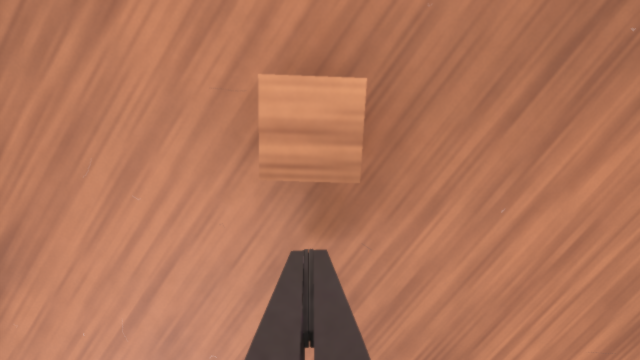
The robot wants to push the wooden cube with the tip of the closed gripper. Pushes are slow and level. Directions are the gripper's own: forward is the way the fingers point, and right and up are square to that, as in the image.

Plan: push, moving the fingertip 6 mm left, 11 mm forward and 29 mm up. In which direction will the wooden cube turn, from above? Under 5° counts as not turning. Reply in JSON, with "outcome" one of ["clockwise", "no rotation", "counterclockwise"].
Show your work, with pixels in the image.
The push goes from (309, 256) to (283, 156).
In the image, it goes mostly up.
The center of mass is at (311, 126).
The push's line passes left of the center of mass.
Pushing up, left of the center of mass, turns it clockwise.
Answer: {"outcome": "clockwise"}
